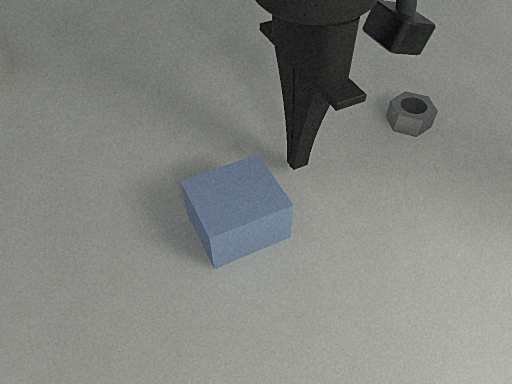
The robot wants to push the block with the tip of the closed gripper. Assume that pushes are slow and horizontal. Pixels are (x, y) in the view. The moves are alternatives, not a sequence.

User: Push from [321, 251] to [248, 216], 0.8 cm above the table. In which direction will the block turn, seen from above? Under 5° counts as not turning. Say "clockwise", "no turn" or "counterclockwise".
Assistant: counterclockwise

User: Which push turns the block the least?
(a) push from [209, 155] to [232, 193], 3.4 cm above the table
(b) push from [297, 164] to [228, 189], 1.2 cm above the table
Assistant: (a)

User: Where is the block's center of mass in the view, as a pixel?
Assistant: [236, 209]

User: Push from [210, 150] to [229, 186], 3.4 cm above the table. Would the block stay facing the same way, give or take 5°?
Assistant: Yes

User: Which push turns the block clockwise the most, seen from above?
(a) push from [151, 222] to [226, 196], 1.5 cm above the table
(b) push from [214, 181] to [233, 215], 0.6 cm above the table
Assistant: (a)

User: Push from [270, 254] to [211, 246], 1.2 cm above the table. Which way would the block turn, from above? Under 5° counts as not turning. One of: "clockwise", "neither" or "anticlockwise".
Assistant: clockwise

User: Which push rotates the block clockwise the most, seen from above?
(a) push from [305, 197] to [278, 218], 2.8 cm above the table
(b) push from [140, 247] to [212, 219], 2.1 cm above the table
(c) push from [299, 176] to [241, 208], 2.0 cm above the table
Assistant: (a)

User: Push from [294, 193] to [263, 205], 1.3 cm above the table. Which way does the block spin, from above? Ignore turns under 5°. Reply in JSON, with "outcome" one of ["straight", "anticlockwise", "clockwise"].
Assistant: {"outcome": "straight"}

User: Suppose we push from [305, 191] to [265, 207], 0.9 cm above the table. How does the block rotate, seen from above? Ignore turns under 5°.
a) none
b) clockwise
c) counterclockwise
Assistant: a
